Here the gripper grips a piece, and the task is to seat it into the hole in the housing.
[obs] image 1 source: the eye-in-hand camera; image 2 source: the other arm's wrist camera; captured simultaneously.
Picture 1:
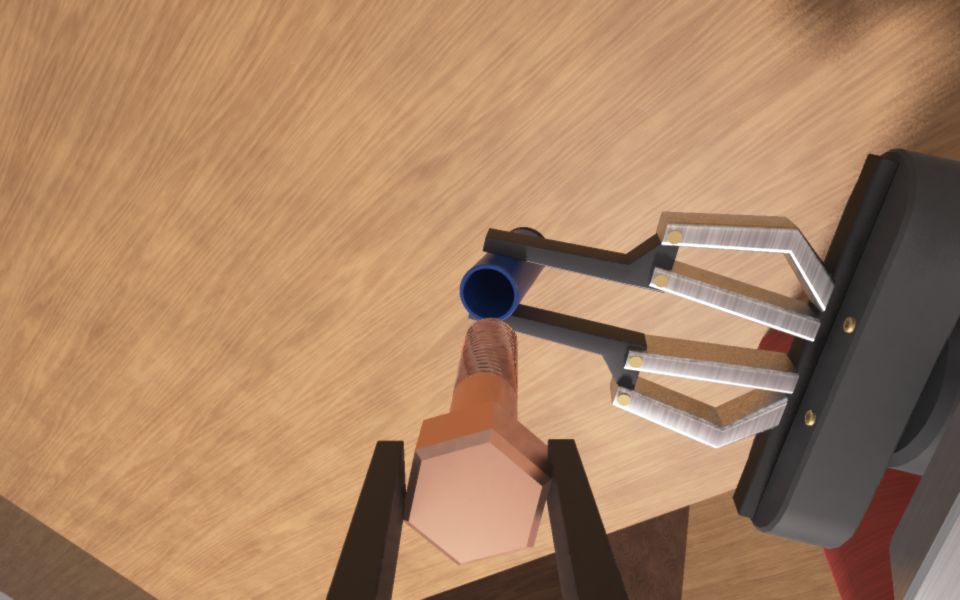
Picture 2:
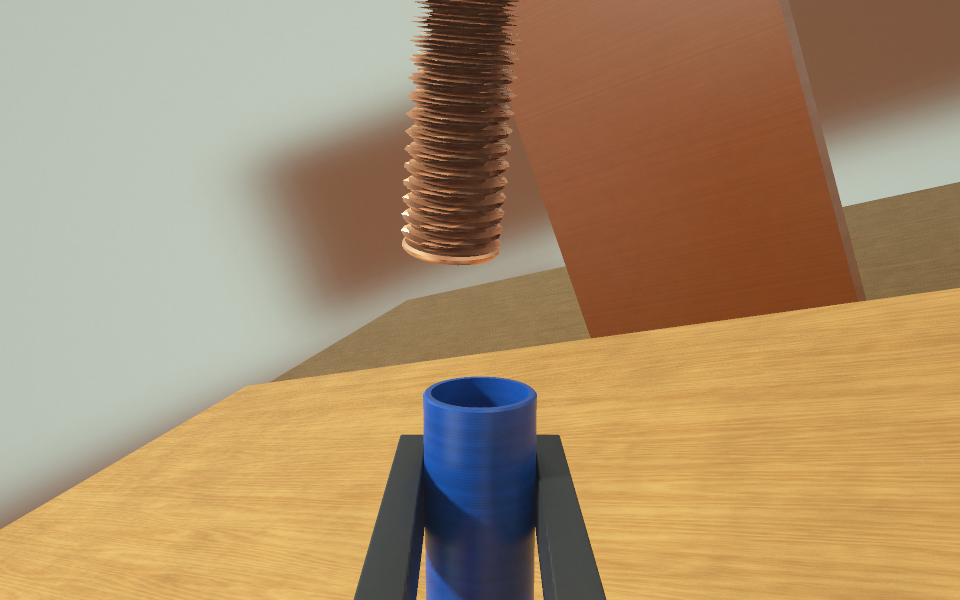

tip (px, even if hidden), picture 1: (490, 342)
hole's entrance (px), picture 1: (488, 293)
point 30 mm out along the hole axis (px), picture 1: (462, 324)
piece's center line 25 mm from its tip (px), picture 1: (487, 374)
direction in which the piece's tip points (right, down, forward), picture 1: [0.05, -0.27, 0.96]
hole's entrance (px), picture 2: (479, 391)
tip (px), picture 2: (450, 249)
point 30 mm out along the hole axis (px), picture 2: (479, 220)
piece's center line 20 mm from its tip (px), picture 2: (459, 120)
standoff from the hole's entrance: 26.0 mm
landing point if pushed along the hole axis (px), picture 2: (451, 407)
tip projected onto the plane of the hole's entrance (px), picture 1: (510, 314)

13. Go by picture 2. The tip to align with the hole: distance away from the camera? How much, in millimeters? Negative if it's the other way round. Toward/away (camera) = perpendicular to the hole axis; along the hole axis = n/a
+8.5

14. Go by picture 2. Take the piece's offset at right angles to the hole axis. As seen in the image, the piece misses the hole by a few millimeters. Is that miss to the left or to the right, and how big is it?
To the left, 4.8 mm

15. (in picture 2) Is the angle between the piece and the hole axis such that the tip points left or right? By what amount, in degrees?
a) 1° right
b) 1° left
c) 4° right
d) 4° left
d

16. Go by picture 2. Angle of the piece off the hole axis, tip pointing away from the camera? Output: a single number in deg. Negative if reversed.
+12

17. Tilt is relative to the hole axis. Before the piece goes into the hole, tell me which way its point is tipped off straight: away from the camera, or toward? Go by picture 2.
Away

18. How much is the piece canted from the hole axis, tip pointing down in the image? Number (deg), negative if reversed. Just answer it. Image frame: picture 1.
+2
